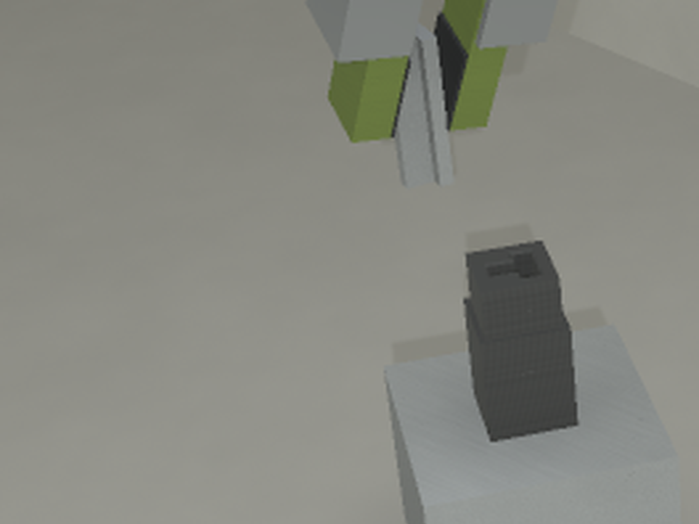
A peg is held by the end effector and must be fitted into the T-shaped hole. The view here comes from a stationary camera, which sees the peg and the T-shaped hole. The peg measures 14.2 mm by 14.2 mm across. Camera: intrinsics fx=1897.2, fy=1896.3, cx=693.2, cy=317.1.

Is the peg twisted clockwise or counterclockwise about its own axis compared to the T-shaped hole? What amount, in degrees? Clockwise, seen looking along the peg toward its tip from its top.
Can't tell exactly from this view: probably between 1 degree counterclockwise and 29 degrees counterclockwise. A closer look or another angle would help.

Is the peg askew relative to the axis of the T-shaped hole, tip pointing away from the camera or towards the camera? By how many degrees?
0 degrees

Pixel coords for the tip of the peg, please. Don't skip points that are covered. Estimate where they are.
(424, 180)

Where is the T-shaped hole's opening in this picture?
(512, 265)

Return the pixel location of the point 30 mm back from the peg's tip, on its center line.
(413, 95)

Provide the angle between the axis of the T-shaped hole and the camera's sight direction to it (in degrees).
59 degrees

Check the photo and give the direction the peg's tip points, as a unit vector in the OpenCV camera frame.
[0.04, 0.84, 0.54]

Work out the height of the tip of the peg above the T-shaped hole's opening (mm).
33 mm

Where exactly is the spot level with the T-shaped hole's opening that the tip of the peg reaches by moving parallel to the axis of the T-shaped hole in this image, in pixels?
(435, 269)

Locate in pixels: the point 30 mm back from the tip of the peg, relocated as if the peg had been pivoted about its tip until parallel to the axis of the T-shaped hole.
(414, 95)

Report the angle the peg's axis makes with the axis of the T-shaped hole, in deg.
1 degree
